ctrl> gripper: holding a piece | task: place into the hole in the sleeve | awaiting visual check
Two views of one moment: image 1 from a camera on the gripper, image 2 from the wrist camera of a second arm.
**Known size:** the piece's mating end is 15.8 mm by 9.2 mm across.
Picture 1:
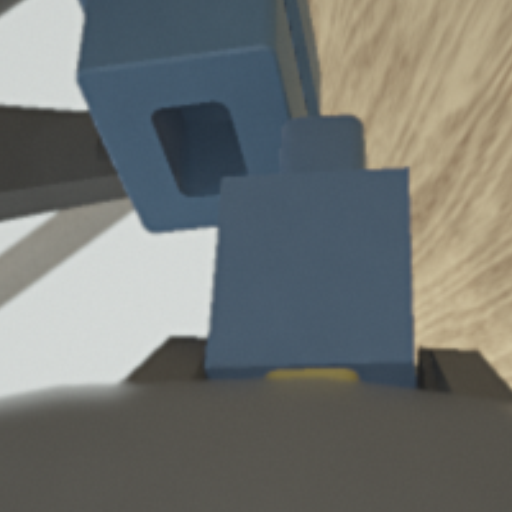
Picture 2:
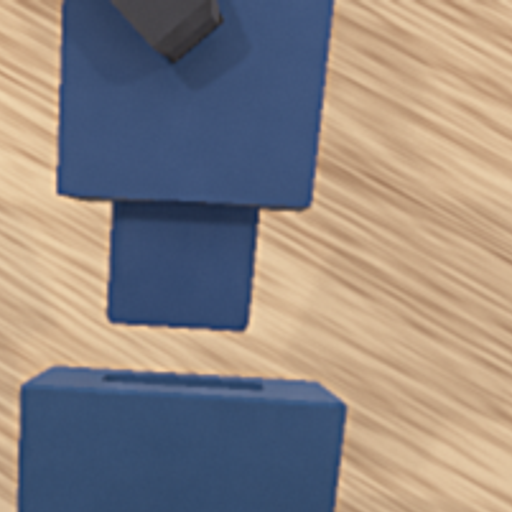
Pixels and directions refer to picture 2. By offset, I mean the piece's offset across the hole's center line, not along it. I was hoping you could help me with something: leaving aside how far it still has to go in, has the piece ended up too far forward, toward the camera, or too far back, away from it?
back
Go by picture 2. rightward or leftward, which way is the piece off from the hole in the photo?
leftward
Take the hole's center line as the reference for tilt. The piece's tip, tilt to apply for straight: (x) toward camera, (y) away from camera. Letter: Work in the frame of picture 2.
x
